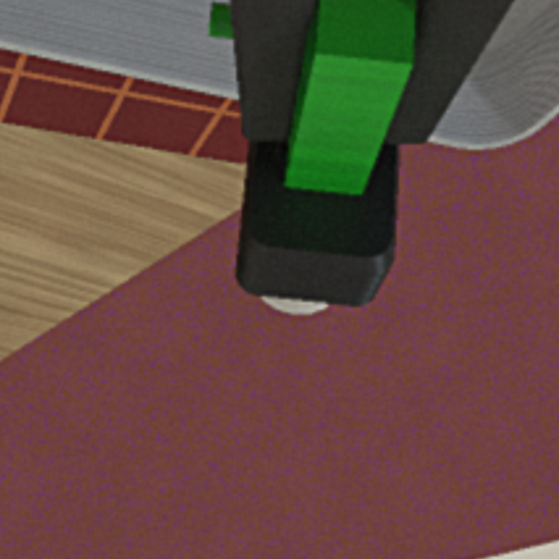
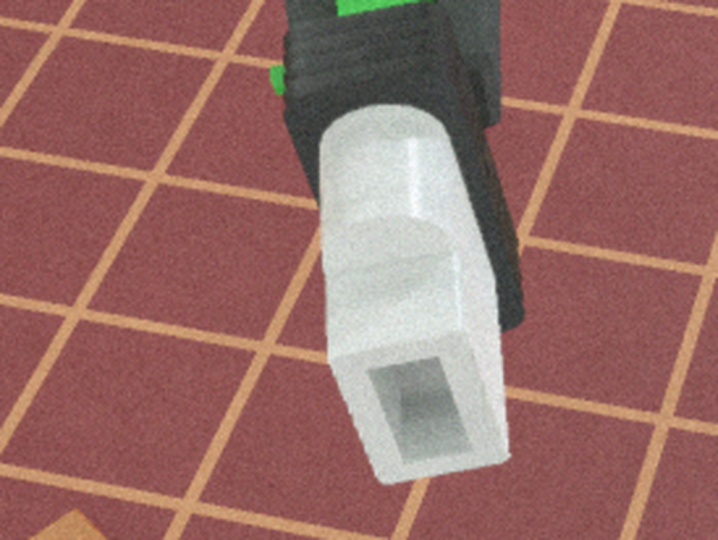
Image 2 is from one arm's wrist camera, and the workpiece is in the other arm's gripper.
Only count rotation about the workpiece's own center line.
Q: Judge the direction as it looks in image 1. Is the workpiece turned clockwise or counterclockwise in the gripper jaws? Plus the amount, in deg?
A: clockwise, 5 degrees
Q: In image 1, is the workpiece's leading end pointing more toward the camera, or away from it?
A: away
